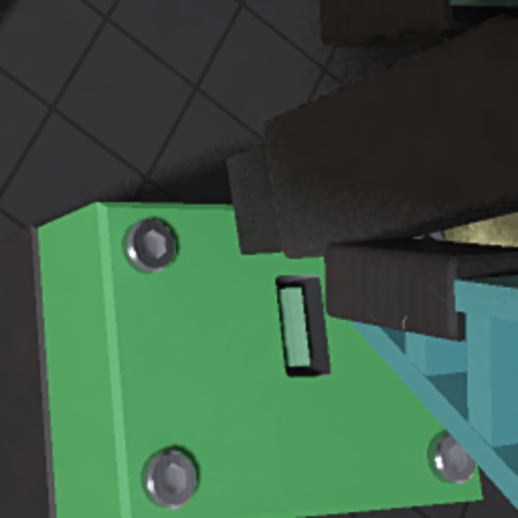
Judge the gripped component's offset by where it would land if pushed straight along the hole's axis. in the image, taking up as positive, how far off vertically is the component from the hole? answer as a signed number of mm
+15.3 mm
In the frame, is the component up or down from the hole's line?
It's up from the line in the frame.
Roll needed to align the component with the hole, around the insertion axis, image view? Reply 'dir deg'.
cw 3
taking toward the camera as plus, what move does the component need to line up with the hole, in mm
-4.9 mm
